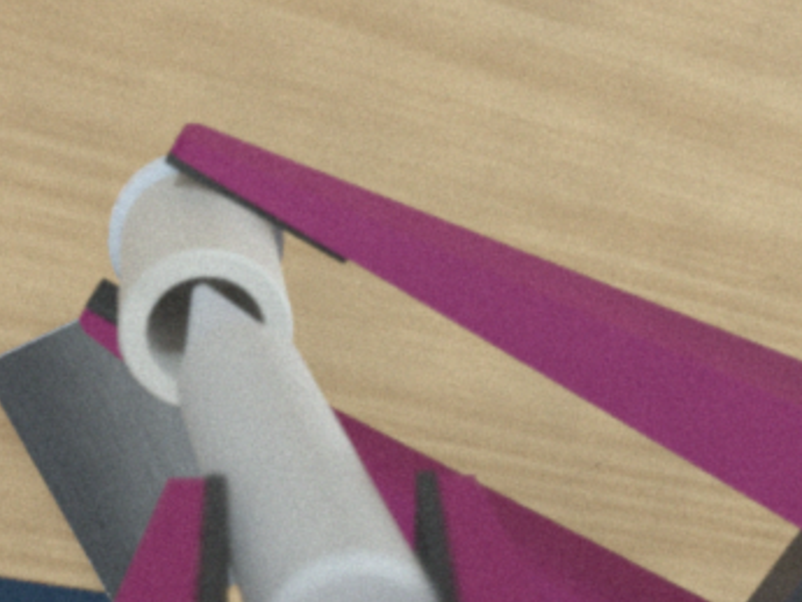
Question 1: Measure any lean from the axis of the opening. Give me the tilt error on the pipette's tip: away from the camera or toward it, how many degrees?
Away from the camera, 4°
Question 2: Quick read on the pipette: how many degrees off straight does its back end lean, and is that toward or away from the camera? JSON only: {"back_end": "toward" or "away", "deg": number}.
{"back_end": "toward", "deg": 4}
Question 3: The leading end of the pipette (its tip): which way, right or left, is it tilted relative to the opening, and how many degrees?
Left, 5°
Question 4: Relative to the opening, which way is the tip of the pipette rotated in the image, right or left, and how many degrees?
Left, 5 degrees
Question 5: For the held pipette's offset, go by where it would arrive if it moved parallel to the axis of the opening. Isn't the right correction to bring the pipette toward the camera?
No
